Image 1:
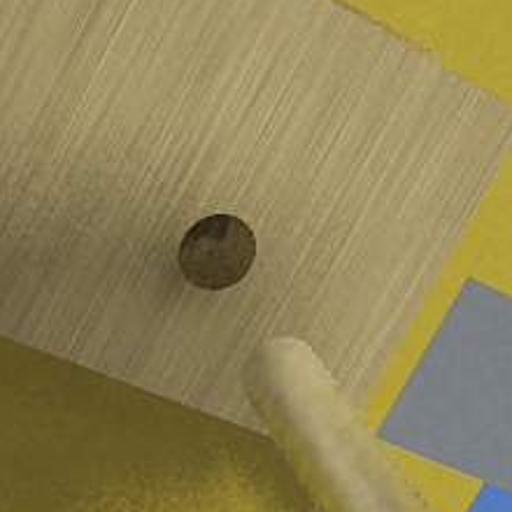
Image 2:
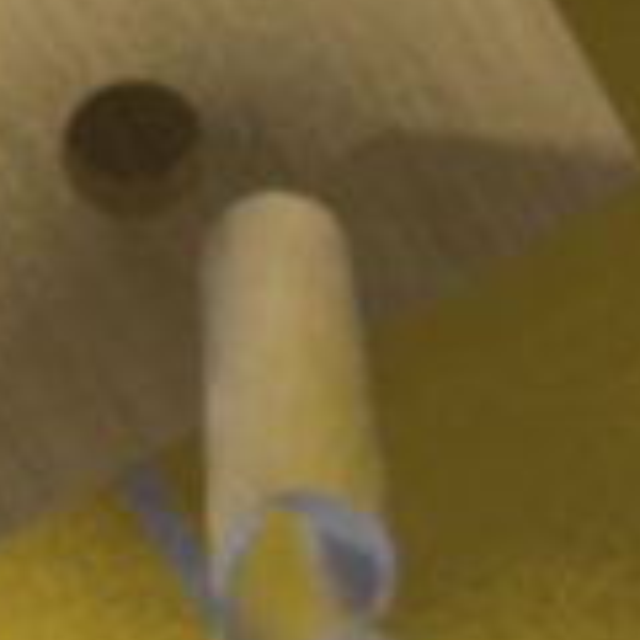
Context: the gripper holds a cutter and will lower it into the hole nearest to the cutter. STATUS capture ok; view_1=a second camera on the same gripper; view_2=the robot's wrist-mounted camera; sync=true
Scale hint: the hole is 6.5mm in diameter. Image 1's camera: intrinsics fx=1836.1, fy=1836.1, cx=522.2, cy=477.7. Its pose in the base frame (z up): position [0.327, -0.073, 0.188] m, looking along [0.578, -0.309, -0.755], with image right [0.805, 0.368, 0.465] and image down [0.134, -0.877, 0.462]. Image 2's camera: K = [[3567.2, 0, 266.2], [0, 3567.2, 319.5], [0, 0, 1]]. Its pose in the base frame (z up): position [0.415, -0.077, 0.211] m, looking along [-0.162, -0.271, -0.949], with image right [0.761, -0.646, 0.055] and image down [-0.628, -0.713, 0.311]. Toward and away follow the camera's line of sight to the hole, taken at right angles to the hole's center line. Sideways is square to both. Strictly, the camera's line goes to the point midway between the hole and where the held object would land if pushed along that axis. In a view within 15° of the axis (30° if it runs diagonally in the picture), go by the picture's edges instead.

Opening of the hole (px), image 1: (217, 252)
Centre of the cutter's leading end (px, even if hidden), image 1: (277, 370)
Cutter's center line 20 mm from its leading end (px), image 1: (365, 497)
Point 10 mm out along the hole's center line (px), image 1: (262, 301)
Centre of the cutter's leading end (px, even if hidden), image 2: (274, 258)
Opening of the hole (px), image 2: (134, 150)
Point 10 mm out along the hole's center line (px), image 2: (138, 214)
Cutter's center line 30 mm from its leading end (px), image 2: (303, 570)
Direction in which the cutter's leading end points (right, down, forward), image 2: [-0.03, -0.37, 0.93]
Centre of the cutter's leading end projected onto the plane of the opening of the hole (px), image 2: (261, 190)
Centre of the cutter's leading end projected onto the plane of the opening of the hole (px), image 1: (231, 317)
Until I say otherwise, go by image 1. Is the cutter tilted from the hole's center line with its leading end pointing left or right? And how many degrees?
Right, 3°
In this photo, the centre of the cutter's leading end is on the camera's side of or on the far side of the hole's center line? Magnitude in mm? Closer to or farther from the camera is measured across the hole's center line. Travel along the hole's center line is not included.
Far side, 5 mm
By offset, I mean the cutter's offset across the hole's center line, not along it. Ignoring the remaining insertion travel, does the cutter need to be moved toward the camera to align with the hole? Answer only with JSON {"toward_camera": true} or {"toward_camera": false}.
{"toward_camera": true}
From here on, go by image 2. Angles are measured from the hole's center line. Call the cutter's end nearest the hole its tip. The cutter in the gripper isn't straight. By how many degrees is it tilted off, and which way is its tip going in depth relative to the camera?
3°, tip toward the camera
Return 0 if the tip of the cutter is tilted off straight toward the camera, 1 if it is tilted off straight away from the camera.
0
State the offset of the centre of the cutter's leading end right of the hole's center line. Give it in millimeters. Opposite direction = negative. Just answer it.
5
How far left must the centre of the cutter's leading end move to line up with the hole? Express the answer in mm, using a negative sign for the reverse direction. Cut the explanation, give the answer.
5
